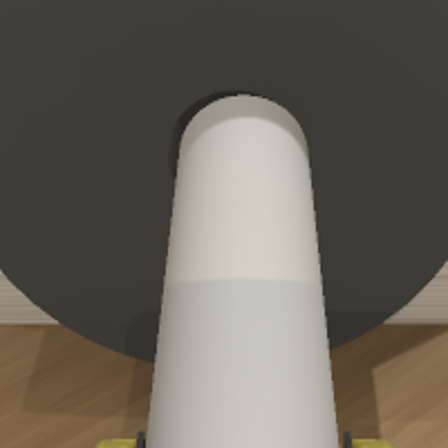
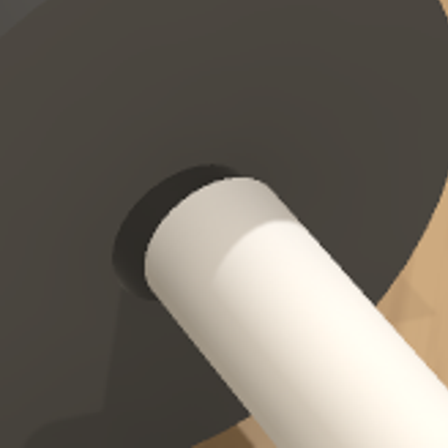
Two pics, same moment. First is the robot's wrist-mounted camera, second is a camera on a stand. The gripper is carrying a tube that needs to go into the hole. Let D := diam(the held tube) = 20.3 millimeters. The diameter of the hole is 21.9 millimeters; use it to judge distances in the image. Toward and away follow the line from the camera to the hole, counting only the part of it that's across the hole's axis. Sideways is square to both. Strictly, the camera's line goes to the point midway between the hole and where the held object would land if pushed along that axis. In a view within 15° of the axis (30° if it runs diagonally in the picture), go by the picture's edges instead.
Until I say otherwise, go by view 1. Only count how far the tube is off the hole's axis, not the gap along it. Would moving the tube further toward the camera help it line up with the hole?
No
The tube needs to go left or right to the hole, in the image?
Left
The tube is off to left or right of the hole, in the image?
Right
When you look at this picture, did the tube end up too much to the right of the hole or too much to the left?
right
